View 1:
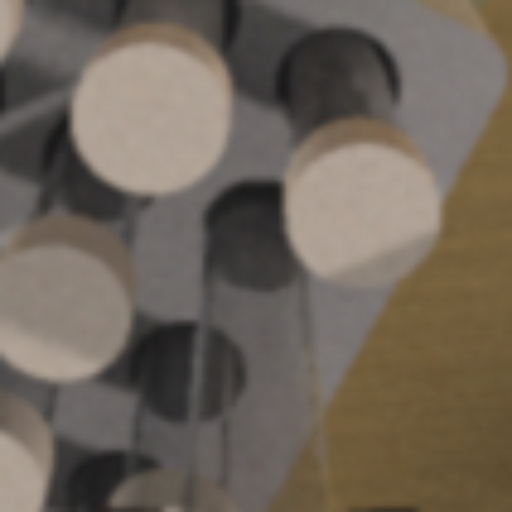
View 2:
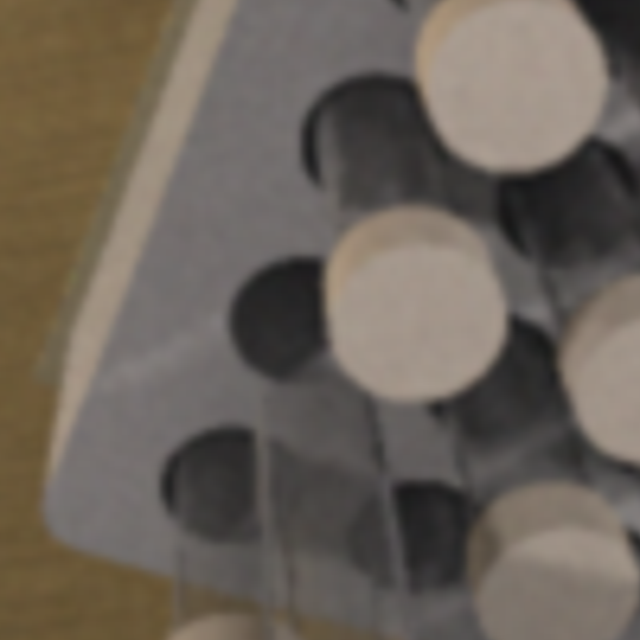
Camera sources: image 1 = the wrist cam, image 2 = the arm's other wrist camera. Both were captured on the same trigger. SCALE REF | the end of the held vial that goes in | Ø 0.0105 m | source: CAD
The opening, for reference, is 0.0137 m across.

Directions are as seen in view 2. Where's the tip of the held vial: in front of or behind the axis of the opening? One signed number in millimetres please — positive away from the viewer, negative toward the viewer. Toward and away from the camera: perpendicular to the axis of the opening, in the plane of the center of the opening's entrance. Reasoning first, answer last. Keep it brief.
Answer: View 2: tip at (316, 416), opening at (301, 321)
View 1: tip at (256, 249), opening at (259, 235)
Let g be the gap along the axis, d the offset away from view 2's camera, and s the offset to the right in view 2
s ≈ 0.4 mm
In view 2 it looks 8.7 mm out along the axis: 0.42 g + 0.91 d = 8.7
In view 1 it looks 1.4 mm out along the axis: 0.36 g - 0.93 d - 0.01 s = 1.4
Solving: g = 13.0 mm, d = 3.5 mm
Final answer: 3.5

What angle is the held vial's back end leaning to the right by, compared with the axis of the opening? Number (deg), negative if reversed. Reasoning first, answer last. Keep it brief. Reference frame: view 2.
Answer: Tip at (316, 416)
30 mm back along its center line: (336, 596)
If it were straight, that would be at (336, 596)
The difference has a component of 0.0 px to the right
At about 13.68 px/mm, that's 0.0 / 13.68 = 0.0 mm
Its back end leans asin(0.0 / 30) = 0° that way
Final answer: 0
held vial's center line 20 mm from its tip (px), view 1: (256, 332)
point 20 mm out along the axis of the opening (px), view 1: (260, 309)
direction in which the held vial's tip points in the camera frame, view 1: [0.00, -0.27, 0.96]
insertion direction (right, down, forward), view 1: [0.00, -0.27, 0.96]
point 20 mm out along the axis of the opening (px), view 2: (311, 418)
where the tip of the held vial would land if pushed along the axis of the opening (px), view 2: (309, 354)
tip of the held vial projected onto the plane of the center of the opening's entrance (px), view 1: (256, 206)
